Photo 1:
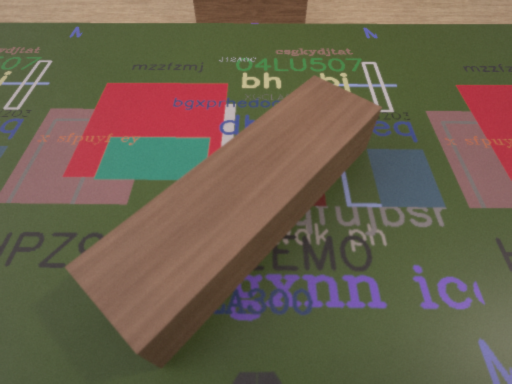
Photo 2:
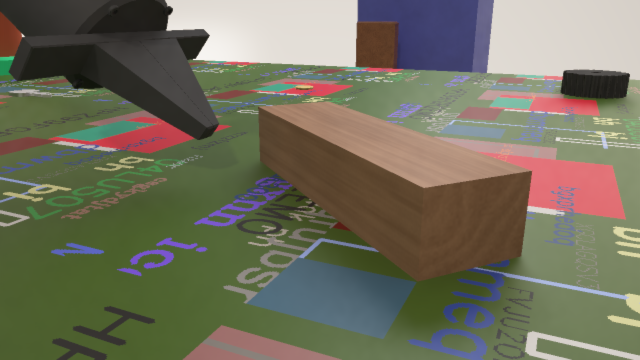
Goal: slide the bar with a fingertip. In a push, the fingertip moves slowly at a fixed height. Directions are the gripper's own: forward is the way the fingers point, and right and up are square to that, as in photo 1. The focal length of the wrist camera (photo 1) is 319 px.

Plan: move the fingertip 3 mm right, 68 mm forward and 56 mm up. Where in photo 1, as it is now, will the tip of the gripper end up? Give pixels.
[262, 150]

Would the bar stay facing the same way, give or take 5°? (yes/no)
yes
